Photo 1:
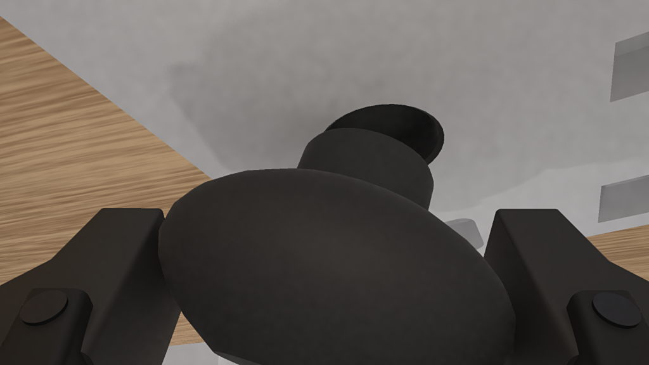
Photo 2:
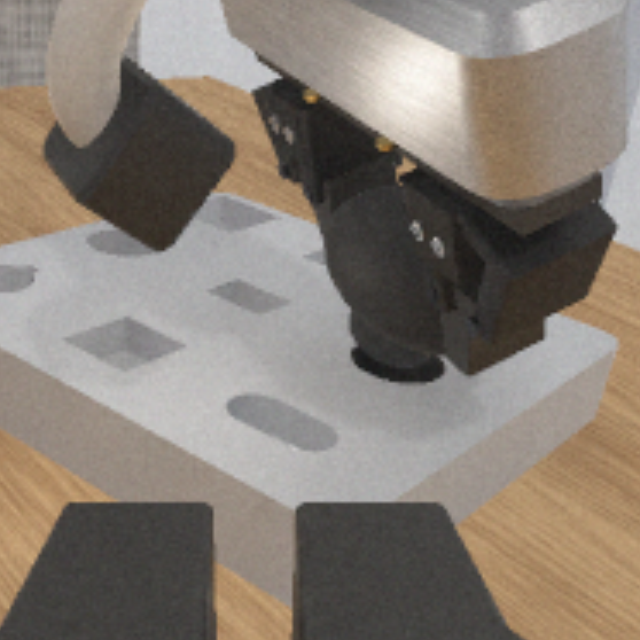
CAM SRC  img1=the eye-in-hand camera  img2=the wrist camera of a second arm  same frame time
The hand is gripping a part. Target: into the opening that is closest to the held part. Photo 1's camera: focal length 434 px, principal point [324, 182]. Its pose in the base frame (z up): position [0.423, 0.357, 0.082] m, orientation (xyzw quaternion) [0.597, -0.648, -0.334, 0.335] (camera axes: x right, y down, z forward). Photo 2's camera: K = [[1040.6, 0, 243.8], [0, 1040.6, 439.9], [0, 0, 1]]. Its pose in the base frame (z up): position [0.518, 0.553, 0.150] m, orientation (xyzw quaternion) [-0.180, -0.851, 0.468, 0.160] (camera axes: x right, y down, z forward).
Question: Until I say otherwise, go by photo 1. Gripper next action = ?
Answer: Tilt the part's rear end 21° right, pivoting on its tip. Shift the part 2.8 mm right and 8.0 mm away from the camera. Then slide it straight in.
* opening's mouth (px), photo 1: [380, 148]
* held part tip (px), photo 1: [368, 168]
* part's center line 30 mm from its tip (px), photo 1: [316, 328]
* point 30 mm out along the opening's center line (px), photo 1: [398, 284]
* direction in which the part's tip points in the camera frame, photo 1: [0.31, -0.83, 0.46]
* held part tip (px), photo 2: [388, 336]
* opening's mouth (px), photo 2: [397, 361]
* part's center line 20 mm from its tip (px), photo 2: [420, 281]
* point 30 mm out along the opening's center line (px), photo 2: [418, 259]
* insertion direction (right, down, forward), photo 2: [-0.10, 0.85, 0.51]
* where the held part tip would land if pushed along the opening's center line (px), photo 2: [382, 370]
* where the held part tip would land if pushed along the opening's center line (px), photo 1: [363, 125]
